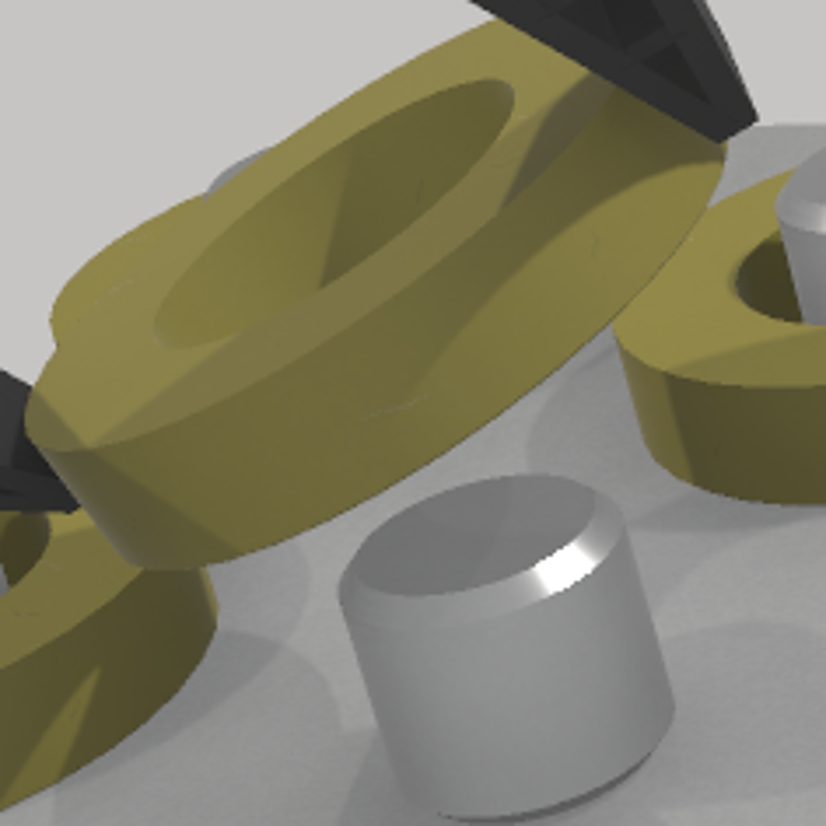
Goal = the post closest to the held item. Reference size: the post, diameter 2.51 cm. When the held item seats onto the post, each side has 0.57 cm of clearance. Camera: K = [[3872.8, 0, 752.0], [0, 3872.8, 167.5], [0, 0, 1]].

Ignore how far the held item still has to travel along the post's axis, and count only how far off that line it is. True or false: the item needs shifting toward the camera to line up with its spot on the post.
True
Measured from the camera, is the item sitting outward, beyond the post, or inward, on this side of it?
Outward
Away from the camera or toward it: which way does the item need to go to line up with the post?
toward
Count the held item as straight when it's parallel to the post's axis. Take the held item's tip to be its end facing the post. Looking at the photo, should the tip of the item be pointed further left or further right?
It should be pointed further left.
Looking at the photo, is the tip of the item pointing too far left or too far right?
It's pointing too far right.
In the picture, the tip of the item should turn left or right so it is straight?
left
